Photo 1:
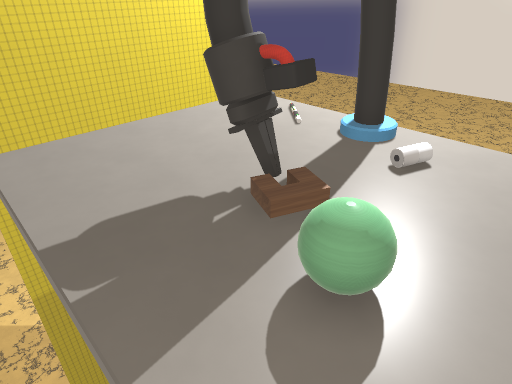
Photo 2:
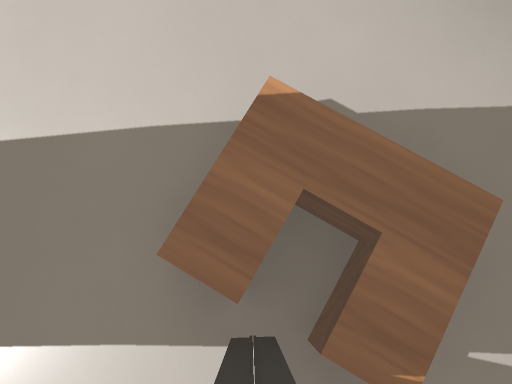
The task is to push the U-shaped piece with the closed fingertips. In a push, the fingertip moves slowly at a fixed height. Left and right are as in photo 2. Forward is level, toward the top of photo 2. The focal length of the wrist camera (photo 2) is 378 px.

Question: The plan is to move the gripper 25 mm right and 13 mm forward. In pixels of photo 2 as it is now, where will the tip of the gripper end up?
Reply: (346, 310)

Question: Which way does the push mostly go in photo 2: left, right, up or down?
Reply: right

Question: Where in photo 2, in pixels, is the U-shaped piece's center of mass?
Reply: (330, 223)

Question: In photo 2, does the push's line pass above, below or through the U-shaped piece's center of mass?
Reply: Below it

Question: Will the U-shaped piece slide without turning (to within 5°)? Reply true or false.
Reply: false
